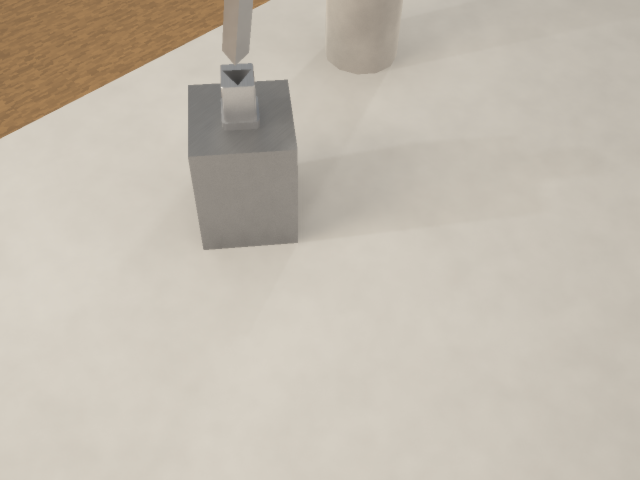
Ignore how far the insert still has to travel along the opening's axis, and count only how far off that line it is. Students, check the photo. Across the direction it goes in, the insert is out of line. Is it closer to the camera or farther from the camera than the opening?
Closer

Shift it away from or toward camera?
Away

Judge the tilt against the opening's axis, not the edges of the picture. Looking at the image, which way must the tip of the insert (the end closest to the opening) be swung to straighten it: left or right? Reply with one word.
right
